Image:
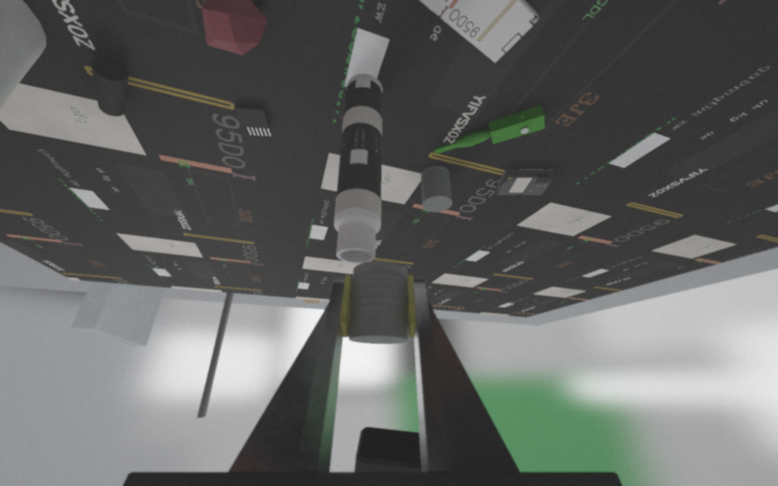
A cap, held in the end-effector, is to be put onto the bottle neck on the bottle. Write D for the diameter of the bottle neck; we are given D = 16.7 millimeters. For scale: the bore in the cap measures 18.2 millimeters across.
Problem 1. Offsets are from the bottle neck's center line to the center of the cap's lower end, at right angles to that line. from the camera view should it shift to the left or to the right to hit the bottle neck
to the left
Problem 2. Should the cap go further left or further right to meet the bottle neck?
left
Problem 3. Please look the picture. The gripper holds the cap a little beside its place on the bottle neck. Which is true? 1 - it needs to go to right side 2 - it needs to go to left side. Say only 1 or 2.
2
